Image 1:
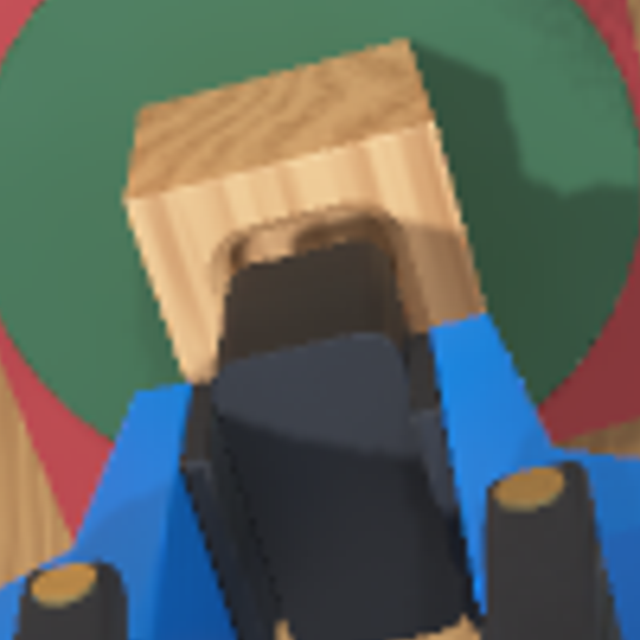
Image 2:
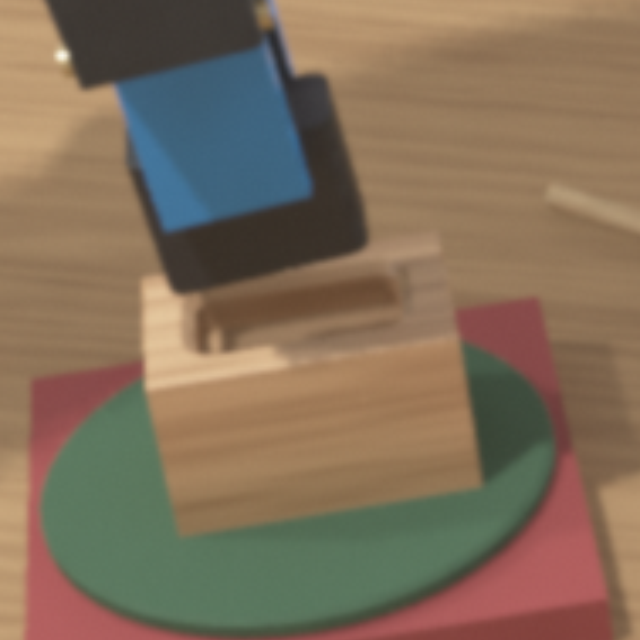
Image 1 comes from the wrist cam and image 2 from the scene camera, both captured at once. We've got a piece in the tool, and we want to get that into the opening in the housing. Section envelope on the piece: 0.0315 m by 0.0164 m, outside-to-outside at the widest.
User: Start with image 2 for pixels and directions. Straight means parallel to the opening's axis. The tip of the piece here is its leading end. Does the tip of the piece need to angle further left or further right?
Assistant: Further left
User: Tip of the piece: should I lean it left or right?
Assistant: Left.
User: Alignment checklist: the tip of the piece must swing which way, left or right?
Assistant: left
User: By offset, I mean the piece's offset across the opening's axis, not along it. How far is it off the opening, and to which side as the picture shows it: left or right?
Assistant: 2.5 mm to the left
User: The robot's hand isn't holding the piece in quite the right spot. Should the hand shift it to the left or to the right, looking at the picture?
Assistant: It should shift it to the right.
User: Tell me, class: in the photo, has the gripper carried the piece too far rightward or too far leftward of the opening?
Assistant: It has carried it too far leftward.
